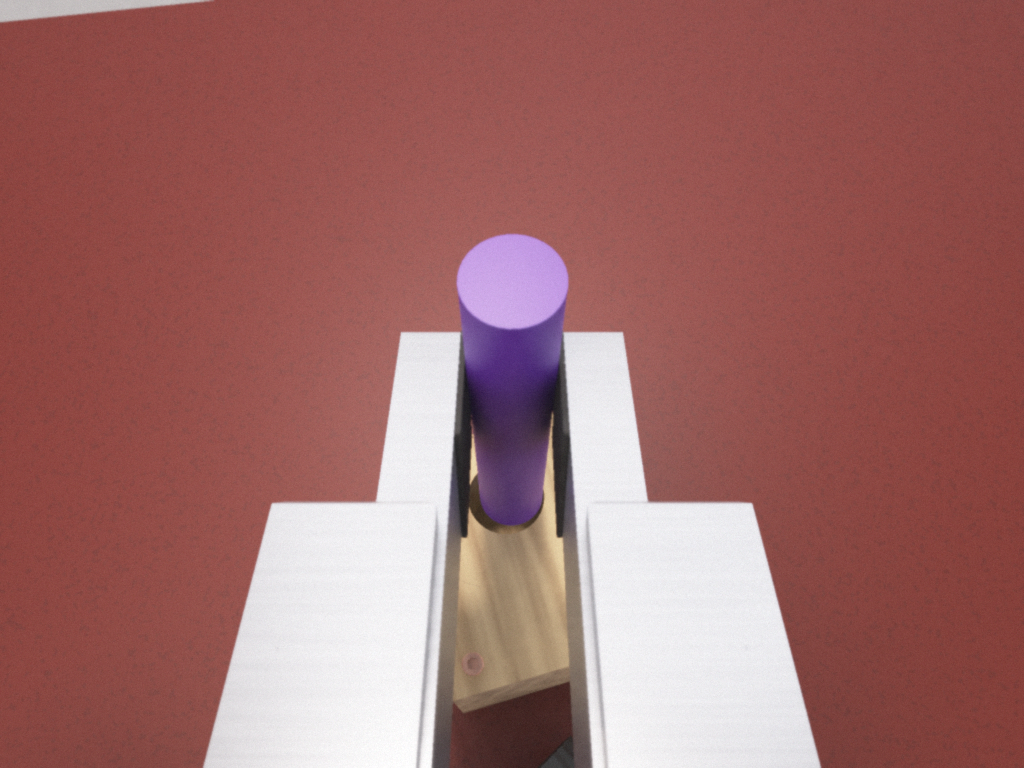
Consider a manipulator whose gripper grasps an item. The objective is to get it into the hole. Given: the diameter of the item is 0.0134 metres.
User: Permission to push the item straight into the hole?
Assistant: Yes. It's lined up and straight, so slide it straight in.
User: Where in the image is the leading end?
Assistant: [511, 495]
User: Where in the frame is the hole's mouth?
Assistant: [506, 496]
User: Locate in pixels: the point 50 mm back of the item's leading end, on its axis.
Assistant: [511, 399]
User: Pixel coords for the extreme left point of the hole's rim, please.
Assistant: [467, 497]
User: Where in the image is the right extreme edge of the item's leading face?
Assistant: [542, 494]
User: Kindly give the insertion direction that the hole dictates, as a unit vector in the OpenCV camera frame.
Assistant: [0.00, 0.43, 0.90]
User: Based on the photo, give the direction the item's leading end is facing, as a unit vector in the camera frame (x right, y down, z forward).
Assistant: [0.00, 0.43, 0.90]
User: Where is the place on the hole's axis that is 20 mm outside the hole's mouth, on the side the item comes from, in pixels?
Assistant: [505, 465]
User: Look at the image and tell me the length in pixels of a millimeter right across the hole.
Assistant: 4.6
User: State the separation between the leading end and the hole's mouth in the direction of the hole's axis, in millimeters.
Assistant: 1.1 mm
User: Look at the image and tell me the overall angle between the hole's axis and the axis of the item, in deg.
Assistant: 0°
